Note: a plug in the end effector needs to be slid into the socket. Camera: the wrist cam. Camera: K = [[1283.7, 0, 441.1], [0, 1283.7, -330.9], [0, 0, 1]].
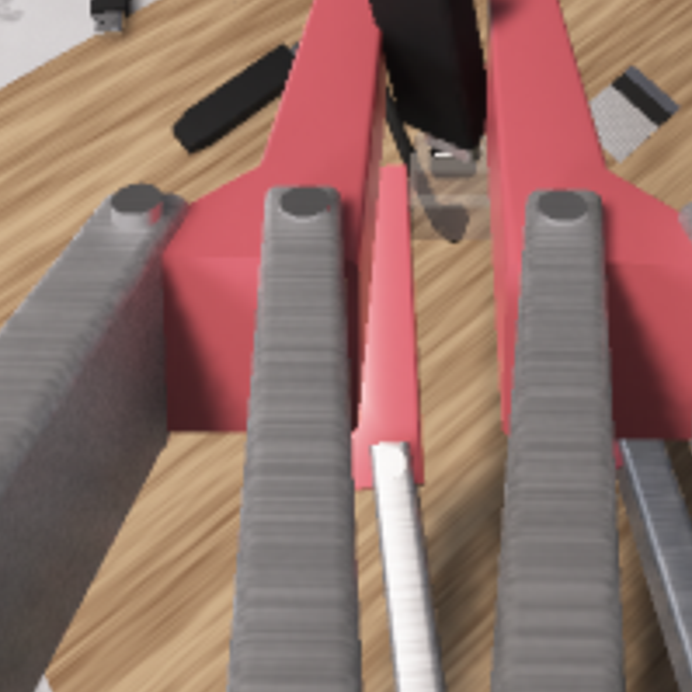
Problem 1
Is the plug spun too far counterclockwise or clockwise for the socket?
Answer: Clockwise

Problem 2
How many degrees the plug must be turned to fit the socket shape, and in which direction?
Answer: 27° counterclockwise

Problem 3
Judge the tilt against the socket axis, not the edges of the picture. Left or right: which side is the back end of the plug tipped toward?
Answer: Left

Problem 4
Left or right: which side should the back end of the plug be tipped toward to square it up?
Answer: Right

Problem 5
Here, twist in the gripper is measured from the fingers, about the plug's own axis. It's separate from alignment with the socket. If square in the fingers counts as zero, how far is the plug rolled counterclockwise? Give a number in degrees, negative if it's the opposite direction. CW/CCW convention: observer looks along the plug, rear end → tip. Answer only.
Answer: -27

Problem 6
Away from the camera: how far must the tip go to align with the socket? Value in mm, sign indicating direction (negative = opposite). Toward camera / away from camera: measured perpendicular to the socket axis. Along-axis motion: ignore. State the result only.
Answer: 37.4

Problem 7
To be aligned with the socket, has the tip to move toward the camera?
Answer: No

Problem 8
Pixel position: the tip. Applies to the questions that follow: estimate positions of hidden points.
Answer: (452, 146)

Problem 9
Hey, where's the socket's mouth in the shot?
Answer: (452, 151)

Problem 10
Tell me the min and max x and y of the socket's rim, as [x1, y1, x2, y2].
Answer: [430, 144, 475, 159]

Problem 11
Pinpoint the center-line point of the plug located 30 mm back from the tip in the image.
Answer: (423, 10)

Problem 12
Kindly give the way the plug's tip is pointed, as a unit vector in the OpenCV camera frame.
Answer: [0.12, 0.77, 0.63]

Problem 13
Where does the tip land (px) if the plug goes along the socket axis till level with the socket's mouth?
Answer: (455, 361)

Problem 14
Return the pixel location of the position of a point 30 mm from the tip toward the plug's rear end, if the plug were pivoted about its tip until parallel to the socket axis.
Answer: (451, 10)
